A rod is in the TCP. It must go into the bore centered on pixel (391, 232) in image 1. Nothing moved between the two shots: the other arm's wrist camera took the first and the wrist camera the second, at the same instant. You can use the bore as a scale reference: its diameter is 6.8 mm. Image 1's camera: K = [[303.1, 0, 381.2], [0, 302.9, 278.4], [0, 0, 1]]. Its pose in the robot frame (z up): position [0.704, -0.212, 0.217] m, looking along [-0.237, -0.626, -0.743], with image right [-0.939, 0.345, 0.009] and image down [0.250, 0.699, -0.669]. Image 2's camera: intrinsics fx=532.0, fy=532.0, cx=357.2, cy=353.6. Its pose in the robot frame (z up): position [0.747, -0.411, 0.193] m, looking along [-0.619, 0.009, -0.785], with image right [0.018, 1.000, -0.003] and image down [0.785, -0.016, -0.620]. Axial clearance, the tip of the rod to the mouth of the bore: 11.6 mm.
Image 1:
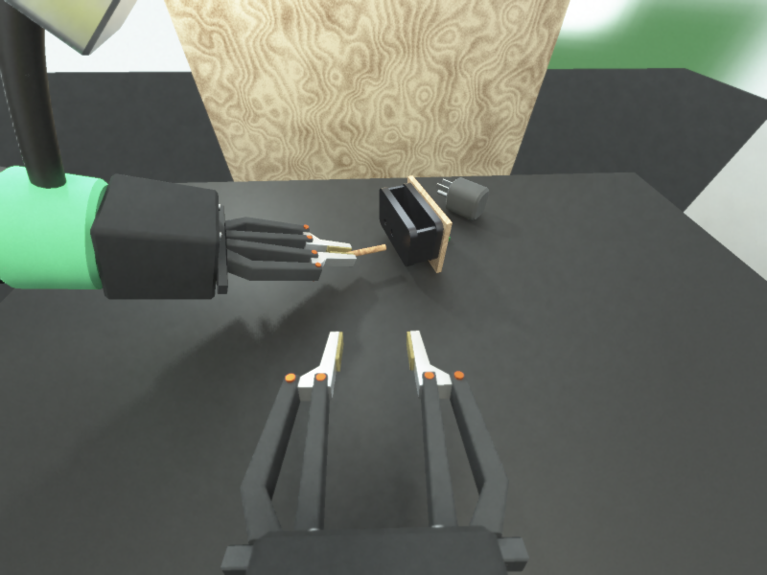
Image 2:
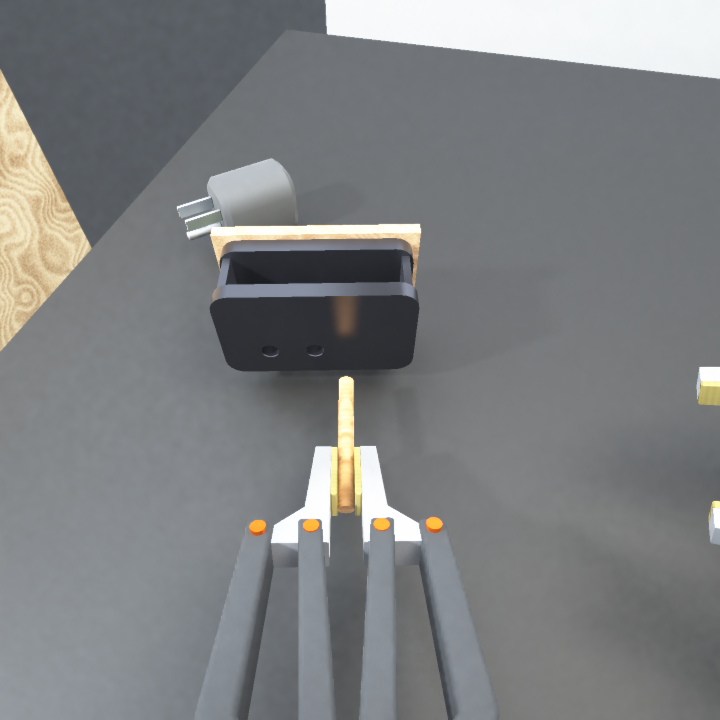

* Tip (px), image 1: (385, 247)
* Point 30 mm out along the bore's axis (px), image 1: (362, 239)
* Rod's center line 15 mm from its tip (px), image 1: (370, 250)
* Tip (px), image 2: (346, 381)
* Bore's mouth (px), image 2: (314, 350)
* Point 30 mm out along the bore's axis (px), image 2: (312, 414)
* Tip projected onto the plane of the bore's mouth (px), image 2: (346, 357)
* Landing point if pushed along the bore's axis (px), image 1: (396, 244)

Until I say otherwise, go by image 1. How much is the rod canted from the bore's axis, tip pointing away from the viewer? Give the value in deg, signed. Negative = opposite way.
1

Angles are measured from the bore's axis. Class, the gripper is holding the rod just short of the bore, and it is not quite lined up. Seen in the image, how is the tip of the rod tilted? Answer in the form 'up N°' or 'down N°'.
down 2°

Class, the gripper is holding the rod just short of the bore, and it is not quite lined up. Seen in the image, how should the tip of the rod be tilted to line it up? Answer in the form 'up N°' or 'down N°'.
up 2°

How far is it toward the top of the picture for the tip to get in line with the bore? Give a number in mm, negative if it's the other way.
12.1

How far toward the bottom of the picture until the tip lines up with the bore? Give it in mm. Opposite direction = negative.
-12.1

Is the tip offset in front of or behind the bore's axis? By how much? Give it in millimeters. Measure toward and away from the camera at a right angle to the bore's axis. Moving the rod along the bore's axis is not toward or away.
5.7 mm in front

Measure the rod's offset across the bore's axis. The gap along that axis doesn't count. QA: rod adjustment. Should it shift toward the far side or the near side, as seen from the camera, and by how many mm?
Far side, 5.7 mm
